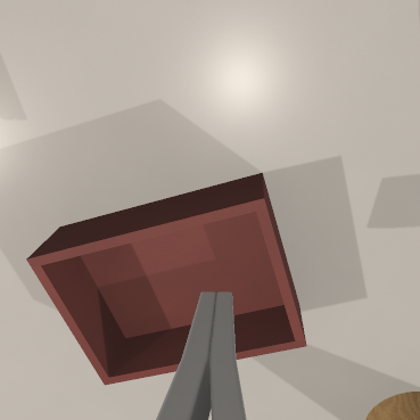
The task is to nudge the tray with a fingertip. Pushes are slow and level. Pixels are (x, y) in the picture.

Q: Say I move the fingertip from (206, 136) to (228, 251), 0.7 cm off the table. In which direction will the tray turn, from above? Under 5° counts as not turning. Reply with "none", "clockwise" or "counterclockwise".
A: clockwise
